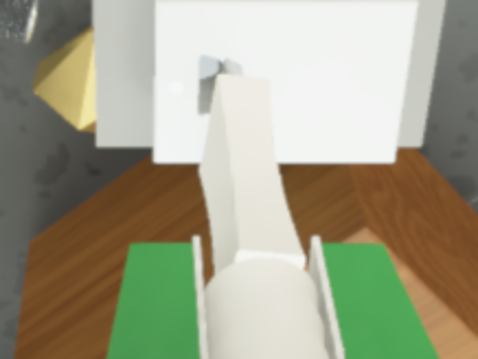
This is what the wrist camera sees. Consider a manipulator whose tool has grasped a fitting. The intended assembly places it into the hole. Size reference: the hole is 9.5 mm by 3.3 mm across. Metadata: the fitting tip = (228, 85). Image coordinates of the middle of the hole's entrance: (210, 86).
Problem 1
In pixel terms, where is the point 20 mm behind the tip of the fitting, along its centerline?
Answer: (241, 180)
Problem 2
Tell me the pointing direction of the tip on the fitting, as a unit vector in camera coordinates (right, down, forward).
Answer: [0.00, -0.53, 0.85]
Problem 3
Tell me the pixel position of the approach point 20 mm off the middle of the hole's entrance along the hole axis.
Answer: (220, 176)
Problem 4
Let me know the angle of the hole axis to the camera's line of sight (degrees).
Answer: 32
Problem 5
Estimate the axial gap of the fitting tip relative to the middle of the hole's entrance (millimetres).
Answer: 2
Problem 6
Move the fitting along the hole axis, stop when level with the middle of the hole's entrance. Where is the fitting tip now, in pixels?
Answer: (227, 76)
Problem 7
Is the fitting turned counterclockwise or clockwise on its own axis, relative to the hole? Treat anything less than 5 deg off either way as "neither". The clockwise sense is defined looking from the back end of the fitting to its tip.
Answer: clockwise
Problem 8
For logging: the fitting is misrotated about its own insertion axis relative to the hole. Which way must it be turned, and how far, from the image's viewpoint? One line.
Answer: counterclockwise 7 degrees
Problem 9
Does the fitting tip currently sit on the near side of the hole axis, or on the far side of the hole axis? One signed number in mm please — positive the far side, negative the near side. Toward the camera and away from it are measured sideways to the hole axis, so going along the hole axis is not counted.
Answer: -1
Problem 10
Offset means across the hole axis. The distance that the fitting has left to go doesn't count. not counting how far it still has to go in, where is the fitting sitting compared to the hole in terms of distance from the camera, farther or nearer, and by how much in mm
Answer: nearer, 1 mm
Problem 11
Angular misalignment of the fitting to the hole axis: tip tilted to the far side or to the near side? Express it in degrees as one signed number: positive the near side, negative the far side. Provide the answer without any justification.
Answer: 1
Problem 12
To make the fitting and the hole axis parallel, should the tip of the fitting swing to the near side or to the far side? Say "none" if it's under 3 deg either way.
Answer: none
